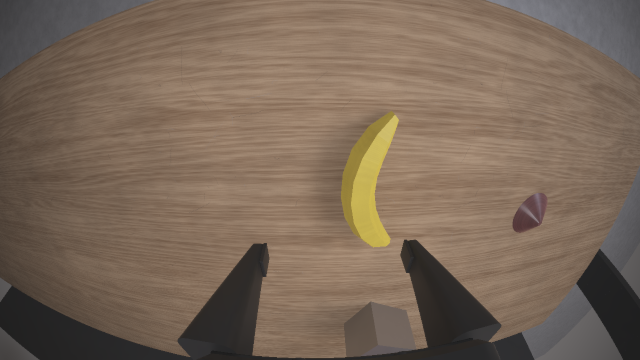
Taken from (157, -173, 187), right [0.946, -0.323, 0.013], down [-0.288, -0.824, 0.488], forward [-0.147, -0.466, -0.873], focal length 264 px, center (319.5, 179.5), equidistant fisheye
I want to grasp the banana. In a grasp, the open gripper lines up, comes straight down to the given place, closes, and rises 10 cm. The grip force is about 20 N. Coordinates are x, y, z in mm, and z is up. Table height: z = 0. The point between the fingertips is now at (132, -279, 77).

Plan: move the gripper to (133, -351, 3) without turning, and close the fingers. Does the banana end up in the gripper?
No

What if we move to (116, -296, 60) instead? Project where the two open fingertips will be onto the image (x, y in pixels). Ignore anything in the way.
(261, 254) and (375, 253)

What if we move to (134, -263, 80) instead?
(258, 233) and (403, 230)
